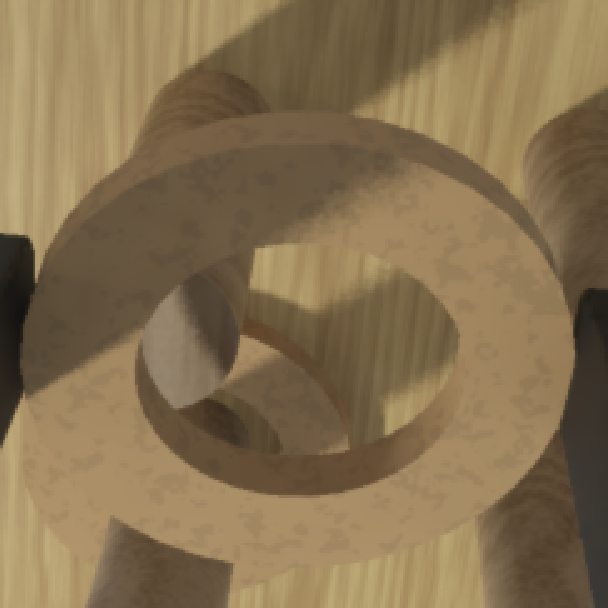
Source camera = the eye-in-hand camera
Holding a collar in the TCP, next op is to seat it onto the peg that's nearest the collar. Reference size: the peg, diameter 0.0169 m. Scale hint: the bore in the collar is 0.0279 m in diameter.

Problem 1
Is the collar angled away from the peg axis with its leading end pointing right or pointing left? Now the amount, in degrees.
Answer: 4 degrees left
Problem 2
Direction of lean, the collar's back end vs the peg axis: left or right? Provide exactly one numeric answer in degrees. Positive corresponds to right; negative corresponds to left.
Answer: +4
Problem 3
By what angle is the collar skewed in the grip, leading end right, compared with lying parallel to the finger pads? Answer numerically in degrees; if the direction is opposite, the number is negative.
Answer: -4
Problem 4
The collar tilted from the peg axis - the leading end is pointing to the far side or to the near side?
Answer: near side
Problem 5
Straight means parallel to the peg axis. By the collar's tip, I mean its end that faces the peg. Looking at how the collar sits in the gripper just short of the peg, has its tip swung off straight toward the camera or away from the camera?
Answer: Its tip has swung 7° toward the camera.
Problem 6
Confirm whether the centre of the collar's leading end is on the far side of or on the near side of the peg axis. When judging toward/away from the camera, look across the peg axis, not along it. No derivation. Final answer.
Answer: near side
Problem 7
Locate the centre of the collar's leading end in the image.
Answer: (301,339)
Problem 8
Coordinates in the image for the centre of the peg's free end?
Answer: (150,336)
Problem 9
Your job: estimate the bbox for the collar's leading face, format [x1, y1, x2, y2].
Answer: [33, 109, 564, 526]
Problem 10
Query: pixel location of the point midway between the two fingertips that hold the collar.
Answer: (304,327)
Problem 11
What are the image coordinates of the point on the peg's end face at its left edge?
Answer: (62,320)
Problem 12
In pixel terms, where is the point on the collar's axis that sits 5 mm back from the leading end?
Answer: (301,377)
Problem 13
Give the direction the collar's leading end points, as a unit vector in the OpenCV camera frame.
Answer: [-0.06, -0.54, 0.84]
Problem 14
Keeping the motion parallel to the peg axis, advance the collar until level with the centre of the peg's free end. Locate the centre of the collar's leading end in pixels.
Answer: (307,284)
